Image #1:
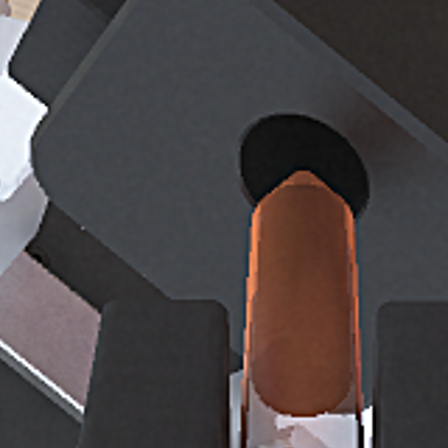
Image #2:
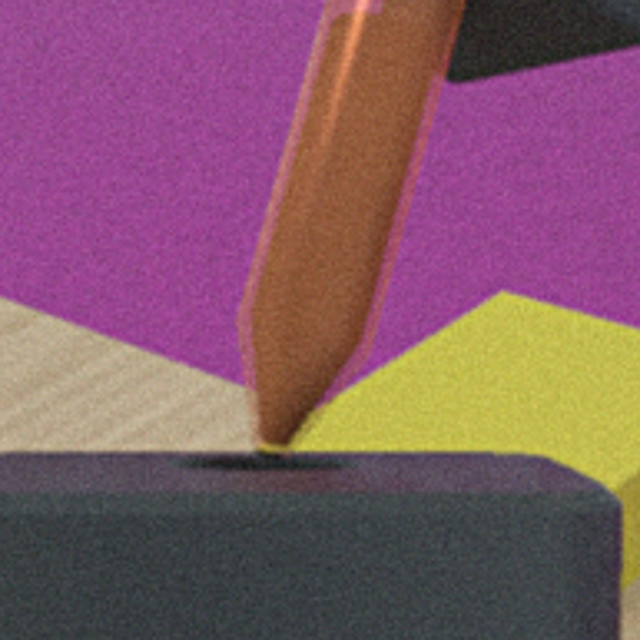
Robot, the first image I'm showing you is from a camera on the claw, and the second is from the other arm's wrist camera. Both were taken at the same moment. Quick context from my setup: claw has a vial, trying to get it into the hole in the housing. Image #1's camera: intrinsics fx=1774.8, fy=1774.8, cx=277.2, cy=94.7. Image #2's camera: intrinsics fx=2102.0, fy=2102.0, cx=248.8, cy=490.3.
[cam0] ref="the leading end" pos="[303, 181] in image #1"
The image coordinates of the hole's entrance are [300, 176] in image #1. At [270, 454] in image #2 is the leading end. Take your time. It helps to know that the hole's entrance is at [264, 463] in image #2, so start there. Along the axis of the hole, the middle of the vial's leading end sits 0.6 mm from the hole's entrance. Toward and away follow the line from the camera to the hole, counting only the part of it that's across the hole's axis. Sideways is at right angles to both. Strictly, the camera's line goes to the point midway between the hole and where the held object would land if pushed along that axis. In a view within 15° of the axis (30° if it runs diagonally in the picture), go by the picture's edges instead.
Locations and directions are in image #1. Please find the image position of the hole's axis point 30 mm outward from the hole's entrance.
[168, 365]
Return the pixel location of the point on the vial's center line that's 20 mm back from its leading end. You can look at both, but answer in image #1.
[302, 300]
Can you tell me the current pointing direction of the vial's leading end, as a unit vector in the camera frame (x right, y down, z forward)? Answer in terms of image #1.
[0.02, -0.46, 0.89]
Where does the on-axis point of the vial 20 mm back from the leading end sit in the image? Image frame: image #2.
[345, 181]
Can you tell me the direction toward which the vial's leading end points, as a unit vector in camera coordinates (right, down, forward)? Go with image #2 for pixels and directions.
[-0.26, 0.95, -0.16]
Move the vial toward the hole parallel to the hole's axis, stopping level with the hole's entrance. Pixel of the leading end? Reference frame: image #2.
[270, 462]
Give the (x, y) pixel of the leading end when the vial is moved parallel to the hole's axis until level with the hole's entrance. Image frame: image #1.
[305, 178]
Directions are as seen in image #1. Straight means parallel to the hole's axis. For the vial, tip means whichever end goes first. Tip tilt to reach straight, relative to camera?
13° toward the camera.
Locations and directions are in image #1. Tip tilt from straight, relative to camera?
13° away from the camera.
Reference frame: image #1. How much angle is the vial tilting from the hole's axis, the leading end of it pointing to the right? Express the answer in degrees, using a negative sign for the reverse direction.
-17
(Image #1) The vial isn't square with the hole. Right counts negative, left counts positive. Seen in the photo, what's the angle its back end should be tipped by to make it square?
17°
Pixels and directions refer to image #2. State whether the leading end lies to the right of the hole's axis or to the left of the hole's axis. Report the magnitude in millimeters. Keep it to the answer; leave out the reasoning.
0.4 mm right
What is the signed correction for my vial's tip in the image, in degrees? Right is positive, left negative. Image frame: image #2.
15°
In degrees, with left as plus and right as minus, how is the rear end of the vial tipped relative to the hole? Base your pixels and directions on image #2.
-15°
